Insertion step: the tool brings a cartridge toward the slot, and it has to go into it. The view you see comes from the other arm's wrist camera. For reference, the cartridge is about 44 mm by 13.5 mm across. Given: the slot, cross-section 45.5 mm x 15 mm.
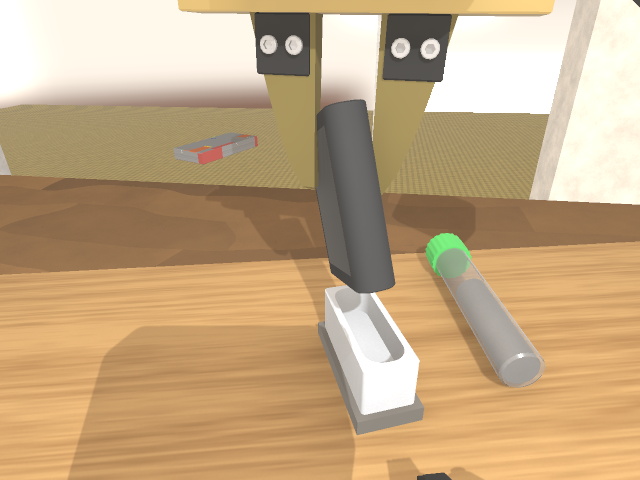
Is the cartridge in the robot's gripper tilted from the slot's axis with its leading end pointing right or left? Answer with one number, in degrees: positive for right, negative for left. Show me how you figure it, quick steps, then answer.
Leading end at (359, 278)
50 mm back along its center line: (335, 138)
If it were straight, that would be at (365, 139)
The difference has a component of 32.3 px left
At about 3.07 px/mm, that's 32.3 / 3.07 = 10.5 mm
Its rear end leans asin(10.5 / 50) = 12° that way, so its leading end points right
Answer: +12
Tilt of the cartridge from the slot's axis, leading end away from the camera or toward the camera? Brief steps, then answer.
If it were straight, the cartridge would be seen about 58° from end-on
It's seen about 76° from end-on
Its rear end leans 76 - 58 = 18° away from the camera, so its leading end points toward the camera
Answer: toward
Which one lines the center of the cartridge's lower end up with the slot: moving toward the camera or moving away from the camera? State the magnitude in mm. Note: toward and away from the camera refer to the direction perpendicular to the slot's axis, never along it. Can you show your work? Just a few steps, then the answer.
Leading end at (359, 278), slot at (366, 320)
Gap along the axis ≈ 18.5 mm
Pushed straight in, it lands at (358, 319)
Its miss has a component of 0.2 px away from the camera
Scale that way ≈ 1.64 px/mm
Offset = 0.2 / 1.64 = 0.1 mm
Answer: 0.1 mm toward
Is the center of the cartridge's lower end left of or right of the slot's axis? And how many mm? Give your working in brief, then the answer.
Leading end at (359, 278), slot at (366, 320)
Gap along the axis ≈ 18.5 mm
Pushed straight in, it lands at (358, 319)
Its miss has a component of 8.4 px left
Scale that way ≈ 2.64 px/mm
Offset = 8.4 / 2.64 = 3.2 mm
Answer: 3.2 mm left
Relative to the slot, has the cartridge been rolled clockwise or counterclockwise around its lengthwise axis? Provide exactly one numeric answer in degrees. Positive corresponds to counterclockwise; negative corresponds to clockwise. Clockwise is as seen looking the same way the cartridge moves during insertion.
-1
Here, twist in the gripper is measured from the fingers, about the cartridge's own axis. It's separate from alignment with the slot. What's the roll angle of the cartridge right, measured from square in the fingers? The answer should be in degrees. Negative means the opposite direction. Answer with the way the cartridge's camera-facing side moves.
+26
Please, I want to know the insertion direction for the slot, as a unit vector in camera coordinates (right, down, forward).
[0.01, 0.89, 0.46]
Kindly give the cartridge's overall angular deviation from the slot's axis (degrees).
22
